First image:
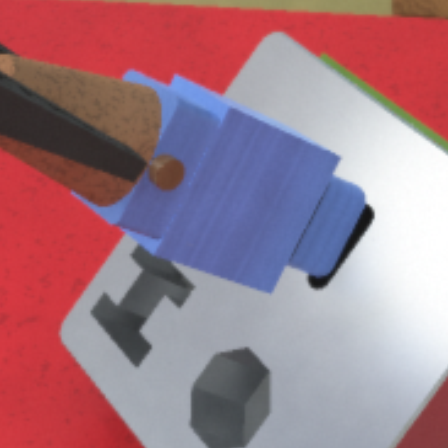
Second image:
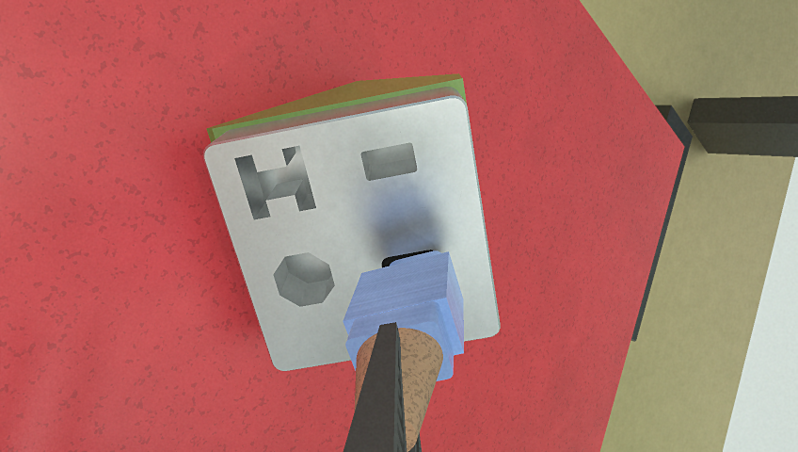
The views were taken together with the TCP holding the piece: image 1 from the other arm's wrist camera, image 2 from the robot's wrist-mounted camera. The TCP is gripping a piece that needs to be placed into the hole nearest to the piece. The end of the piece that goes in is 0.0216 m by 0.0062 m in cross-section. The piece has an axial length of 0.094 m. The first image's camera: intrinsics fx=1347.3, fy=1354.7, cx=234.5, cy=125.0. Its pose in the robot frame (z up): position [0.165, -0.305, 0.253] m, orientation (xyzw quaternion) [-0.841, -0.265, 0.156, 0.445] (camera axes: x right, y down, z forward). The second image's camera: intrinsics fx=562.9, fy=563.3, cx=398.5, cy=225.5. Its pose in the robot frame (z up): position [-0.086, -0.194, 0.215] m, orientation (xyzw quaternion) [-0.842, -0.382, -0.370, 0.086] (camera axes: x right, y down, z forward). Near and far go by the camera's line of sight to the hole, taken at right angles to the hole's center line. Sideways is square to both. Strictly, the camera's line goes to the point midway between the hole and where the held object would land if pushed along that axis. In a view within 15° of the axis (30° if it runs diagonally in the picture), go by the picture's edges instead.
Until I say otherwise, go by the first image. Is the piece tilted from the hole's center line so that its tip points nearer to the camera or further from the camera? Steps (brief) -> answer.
Tip at (339,232)
50 mm back along its center line: (174,166)
If it were straight, that would be at (193,150)
The difference has a component of 10.1 px further from the camera
At about 3.62 px/mm, that's 10.1 / 3.62 = 2.8 mm
Its back end leans asin(2.8 / 50) = 3° that way, so its tip points nearer to the camera
Answer: nearer

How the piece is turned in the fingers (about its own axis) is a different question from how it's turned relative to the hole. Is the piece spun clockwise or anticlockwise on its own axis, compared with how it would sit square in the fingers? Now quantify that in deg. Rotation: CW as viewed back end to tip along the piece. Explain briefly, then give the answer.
Across its tip, its midline runs from (318,273) to (361,190)
Square in the fingers, that would run from (315,271) to (364,192)
So it's rolled about 7° anticlockwise
Answer: 7 degrees anticlockwise

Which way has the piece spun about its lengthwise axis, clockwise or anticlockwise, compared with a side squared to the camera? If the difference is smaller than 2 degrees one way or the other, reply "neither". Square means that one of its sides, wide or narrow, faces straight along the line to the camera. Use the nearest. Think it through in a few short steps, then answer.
Across its tip, its midline runs from (318,273) to (361,190)
Square to the camera, that would run from (322,276) to (356,188)
So it's rolled about 8° clockwise
Answer: clockwise

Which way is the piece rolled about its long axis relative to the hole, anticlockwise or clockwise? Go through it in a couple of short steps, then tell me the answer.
Across its tip, its midline runs from (318,273) to (361,190)
Matched to the hole, that would run from (315,271) to (364,192)
So it's rolled about 6° anticlockwise
Answer: anticlockwise

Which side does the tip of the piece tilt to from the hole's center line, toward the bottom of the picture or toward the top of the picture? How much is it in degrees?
5 degrees up
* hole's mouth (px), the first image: (340,246)
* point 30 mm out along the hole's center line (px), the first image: (258,201)
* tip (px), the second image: (416,262)
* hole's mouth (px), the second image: (410,261)
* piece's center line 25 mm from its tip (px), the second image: (411,293)
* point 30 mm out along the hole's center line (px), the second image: (411,300)
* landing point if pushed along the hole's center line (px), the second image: (416,259)
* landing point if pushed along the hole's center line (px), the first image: (346,236)
